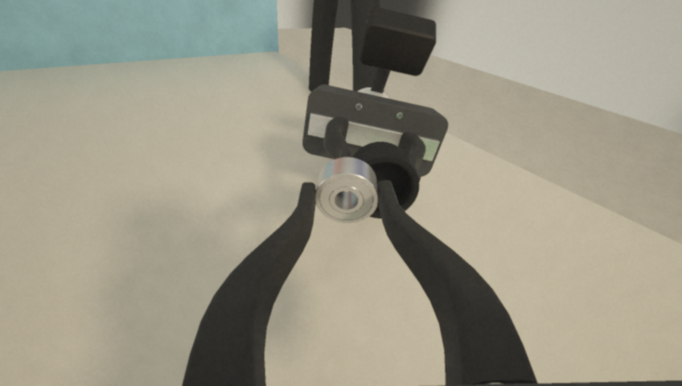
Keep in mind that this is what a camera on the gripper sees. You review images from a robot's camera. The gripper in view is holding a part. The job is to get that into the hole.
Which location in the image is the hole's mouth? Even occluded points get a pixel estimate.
(383, 189)
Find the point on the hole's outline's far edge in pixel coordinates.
(386, 213)
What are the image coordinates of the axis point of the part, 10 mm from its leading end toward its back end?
(346, 195)
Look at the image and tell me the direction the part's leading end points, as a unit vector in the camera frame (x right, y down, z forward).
[0.05, -0.60, 0.80]
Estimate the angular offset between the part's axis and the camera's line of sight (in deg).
34°
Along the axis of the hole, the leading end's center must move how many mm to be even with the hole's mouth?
3.7 mm
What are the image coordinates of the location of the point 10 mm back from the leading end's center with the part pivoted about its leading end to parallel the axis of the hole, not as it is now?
(347, 193)
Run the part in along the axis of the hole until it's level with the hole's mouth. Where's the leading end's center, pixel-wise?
(347, 179)
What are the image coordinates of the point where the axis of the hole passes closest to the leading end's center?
(384, 193)
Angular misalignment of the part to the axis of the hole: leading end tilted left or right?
right
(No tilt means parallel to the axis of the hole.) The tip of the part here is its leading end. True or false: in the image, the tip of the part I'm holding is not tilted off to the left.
True
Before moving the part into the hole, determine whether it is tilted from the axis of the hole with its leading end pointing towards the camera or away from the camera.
towards
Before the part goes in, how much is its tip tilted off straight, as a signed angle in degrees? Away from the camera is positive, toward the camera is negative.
-7°
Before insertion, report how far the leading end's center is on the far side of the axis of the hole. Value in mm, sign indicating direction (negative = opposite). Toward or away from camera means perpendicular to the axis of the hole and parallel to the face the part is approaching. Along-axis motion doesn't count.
-8.9
